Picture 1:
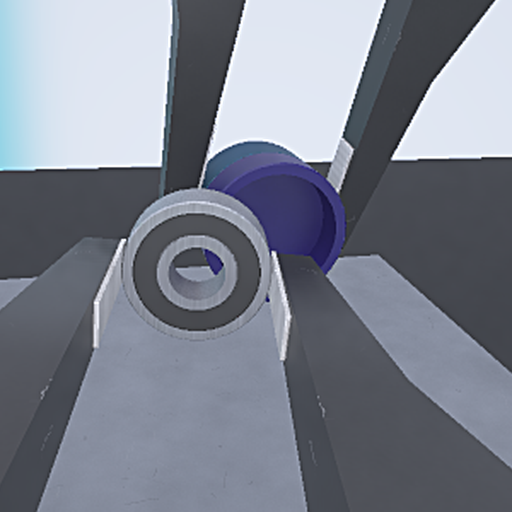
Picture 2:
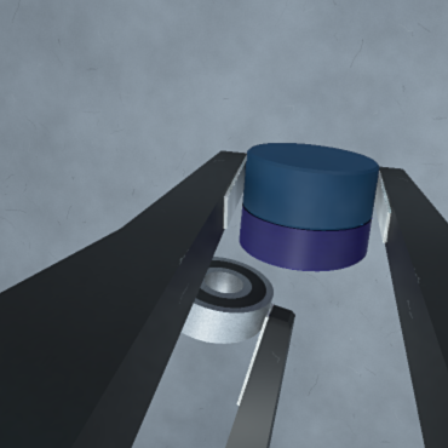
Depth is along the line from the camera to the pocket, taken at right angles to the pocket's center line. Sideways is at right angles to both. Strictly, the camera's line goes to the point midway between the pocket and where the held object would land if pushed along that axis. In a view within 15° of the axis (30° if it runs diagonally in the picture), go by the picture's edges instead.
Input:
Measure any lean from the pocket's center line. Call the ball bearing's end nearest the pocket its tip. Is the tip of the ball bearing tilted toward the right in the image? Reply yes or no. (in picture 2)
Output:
yes

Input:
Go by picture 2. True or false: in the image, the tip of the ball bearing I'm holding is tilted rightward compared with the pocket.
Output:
True

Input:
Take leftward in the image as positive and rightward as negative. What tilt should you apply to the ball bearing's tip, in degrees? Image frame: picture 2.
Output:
11°

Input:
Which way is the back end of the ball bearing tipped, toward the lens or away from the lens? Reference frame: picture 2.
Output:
Away from the lens

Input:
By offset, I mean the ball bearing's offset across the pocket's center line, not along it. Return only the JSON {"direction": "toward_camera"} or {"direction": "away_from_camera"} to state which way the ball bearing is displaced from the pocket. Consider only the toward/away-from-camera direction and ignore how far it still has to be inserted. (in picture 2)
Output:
{"direction": "away_from_camera"}

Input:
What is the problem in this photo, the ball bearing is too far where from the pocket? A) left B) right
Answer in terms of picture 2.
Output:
A

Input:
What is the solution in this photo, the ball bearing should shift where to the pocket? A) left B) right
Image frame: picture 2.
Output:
B

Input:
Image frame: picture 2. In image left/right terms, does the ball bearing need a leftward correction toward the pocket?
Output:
No
